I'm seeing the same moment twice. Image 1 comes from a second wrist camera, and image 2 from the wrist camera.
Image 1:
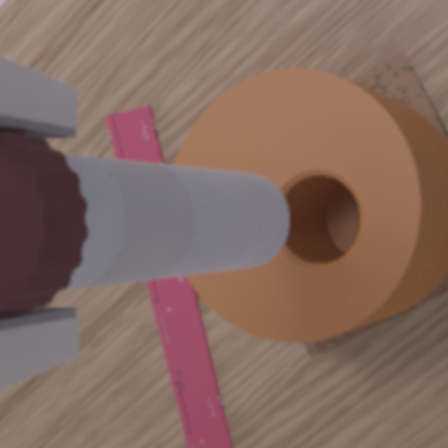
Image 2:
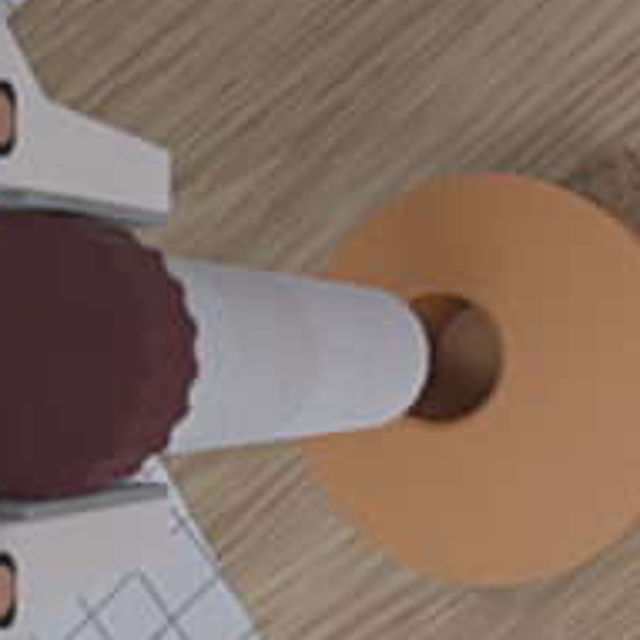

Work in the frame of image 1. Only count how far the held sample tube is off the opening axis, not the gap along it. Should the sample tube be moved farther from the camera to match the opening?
No

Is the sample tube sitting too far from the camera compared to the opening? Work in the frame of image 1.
Yes

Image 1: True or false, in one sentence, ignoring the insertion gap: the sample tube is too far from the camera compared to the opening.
True, it is too far from the camera.
